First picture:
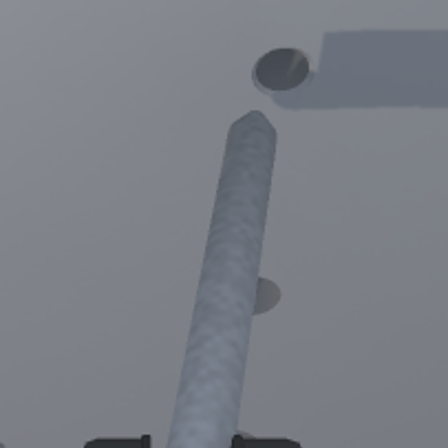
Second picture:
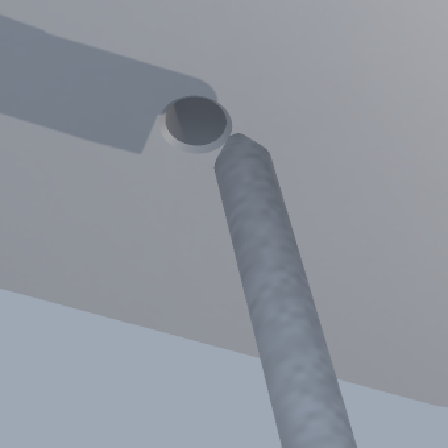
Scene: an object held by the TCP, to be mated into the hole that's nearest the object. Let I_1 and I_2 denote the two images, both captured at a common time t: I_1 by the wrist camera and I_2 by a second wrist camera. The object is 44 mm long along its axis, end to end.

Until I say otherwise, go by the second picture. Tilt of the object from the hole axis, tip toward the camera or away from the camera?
toward
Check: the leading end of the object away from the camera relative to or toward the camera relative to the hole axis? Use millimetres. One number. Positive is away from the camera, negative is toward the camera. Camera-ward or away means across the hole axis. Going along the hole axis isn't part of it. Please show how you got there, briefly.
The second picture: tip at [236, 141], hole at [195, 125]
The first picture: tip at [255, 117], hole at [283, 73]
Let g be the gap along the axis, d the offset away from the second picture's camera, and s the offset to the right in the second picture
s ≈ 3.4 mm
In the second picture it looks 1.0 mm out along the axis: 0.62 g + 0.79 d - 0.02 s = 1.0
In the first picture it looks 3.5 mm out along the axis: 0.61 g - 0.79 d + 0.02 s = 3.5
Solving: g = 3.7 mm, d = -1.5 mm
=> -1.5
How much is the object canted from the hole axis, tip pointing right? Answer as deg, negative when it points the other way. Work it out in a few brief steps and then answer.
Tip at [236, 141]
20 mm back along its center line: [289, 335]
If it were straight, that would be at [229, 328]
The difference has a component of 60.7 px right
At about 14.8 px/mm, that's 60.7 / 14.8 = 4.1 mm
Its tail end leans asin(4.1 / 20) = 12° that way, so its tip points left
=> -12
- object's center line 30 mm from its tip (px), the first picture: [211, 379]
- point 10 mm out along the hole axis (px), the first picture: [297, 141]
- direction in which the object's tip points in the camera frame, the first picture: [0.21, -0.67, 0.71]
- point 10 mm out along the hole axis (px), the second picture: [188, 205]
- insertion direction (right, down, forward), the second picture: [0.00, -0.67, 0.74]
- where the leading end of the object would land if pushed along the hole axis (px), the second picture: [237, 113]
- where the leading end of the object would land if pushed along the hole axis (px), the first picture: [251, 93]
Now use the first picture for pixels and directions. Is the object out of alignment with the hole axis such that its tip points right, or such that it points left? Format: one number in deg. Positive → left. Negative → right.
-12
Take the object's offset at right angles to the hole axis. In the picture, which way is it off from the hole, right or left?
left
